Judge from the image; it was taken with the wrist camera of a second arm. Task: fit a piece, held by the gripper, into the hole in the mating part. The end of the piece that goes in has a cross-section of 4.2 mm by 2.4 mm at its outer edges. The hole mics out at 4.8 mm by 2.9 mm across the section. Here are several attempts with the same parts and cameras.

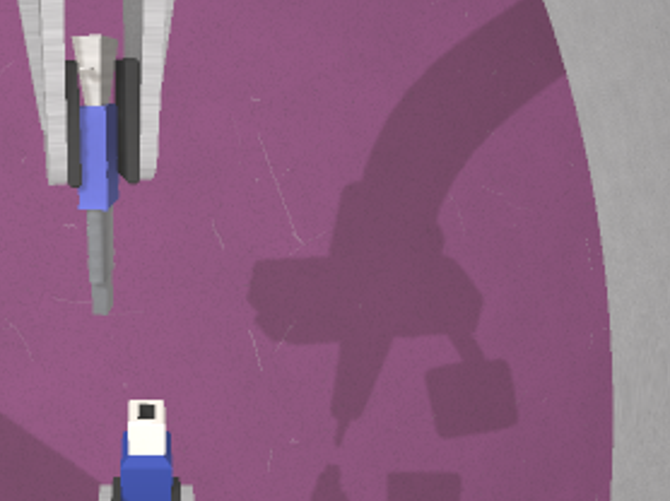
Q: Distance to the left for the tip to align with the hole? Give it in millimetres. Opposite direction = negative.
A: -7.1
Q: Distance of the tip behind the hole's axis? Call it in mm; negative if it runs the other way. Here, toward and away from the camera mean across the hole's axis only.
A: -6.4
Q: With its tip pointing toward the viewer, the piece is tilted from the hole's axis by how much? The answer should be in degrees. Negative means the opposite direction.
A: +2

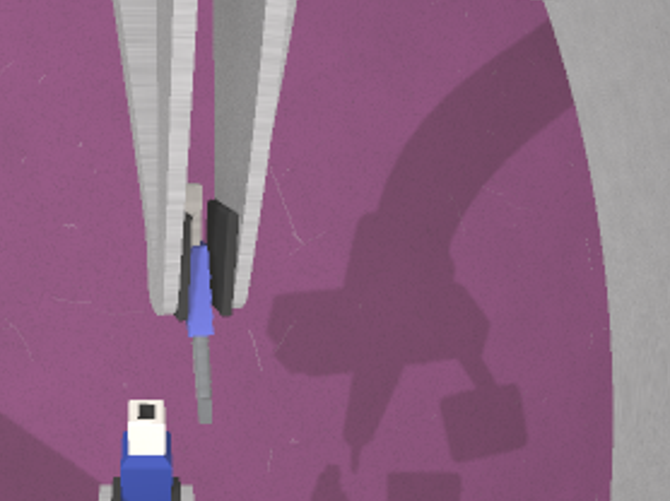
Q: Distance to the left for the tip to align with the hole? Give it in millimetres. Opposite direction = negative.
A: +10.8
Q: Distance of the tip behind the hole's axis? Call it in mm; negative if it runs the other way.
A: -2.7
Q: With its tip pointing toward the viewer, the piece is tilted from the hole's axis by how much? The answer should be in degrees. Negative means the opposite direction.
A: +9

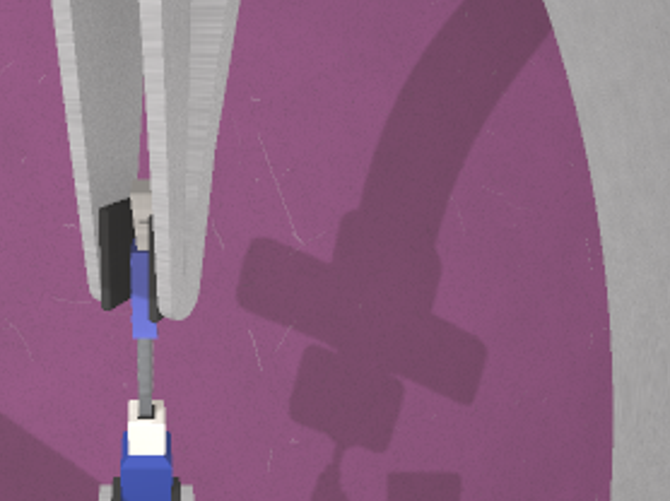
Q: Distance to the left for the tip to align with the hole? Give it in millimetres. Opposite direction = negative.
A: -0.2
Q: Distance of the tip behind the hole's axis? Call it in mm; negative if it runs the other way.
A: +0.2
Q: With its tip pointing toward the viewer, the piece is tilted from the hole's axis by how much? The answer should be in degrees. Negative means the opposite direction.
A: 0

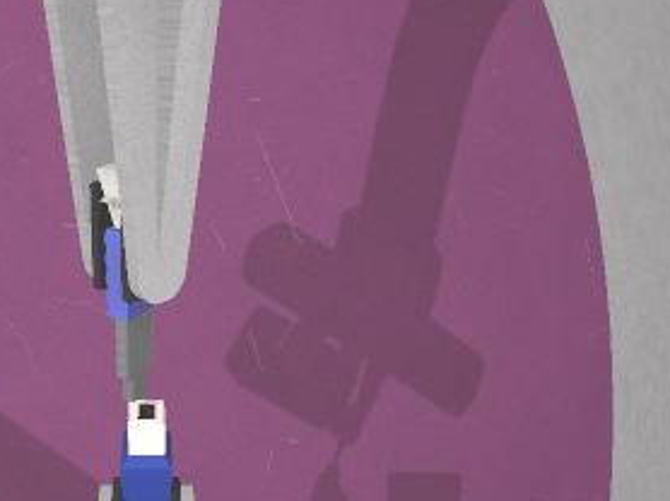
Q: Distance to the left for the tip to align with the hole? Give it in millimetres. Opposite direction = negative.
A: -2.0
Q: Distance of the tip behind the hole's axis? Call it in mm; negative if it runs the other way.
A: -1.9
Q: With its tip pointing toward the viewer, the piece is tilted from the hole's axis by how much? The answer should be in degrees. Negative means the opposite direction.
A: -2

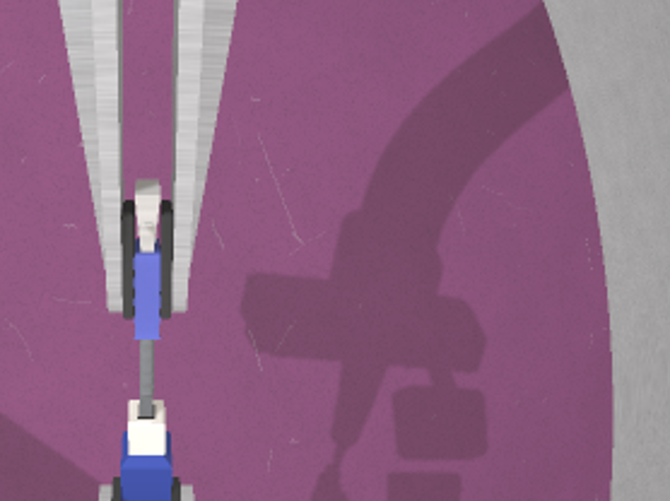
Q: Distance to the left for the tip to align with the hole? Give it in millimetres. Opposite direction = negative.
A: 0.0
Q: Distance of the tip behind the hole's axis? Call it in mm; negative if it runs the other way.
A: 0.0
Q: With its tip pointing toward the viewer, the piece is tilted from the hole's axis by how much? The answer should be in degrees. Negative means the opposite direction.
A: 0

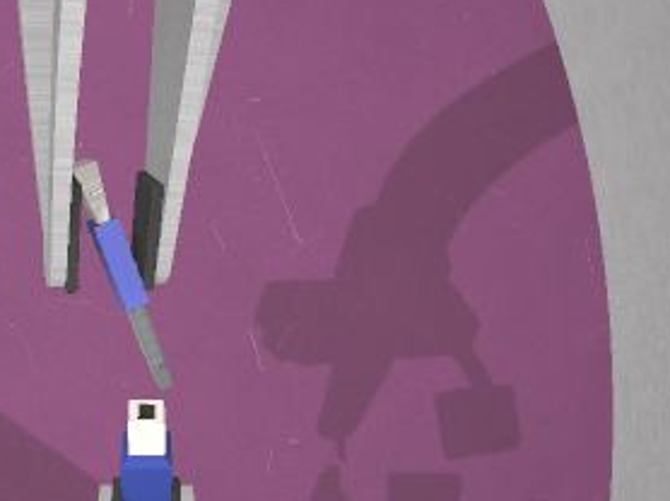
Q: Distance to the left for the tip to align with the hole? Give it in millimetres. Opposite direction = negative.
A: +3.1
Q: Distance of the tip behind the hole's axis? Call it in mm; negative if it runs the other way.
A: -0.2
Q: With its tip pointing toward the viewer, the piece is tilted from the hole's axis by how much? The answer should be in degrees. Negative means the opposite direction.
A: +2

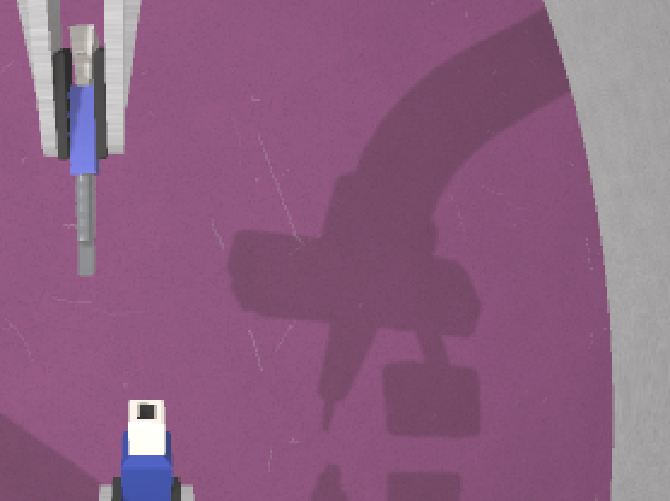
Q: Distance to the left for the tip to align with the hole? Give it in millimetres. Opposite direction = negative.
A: -10.0
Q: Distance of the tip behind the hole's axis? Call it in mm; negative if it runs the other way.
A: +4.6
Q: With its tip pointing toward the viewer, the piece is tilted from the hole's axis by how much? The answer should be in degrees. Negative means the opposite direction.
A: +11

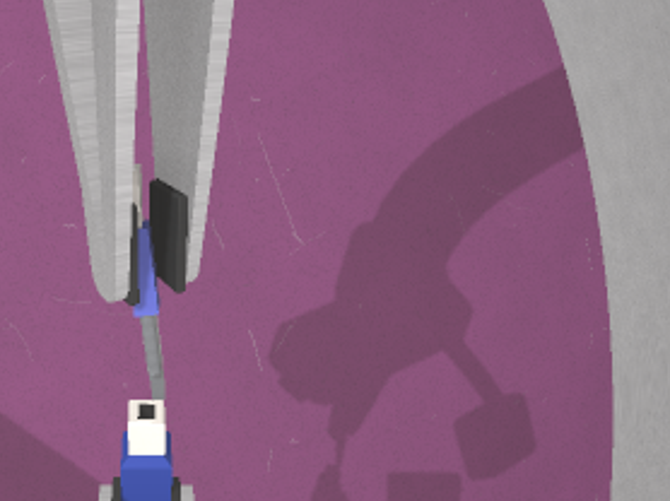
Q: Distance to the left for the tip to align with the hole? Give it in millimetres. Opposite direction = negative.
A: +2.3
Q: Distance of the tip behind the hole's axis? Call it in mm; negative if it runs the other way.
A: +1.3
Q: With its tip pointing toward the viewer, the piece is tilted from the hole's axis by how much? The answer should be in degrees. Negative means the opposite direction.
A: +6
